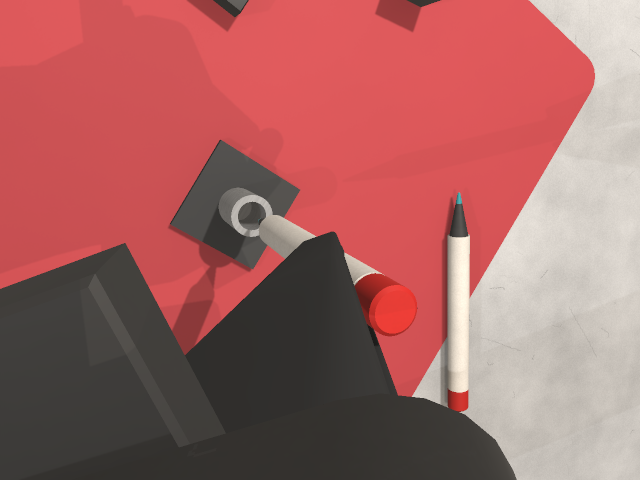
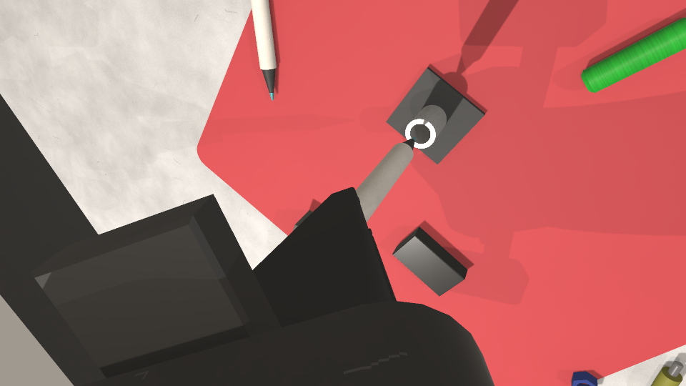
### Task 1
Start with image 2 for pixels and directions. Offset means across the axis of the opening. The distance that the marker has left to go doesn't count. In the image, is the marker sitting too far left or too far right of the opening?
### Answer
Left
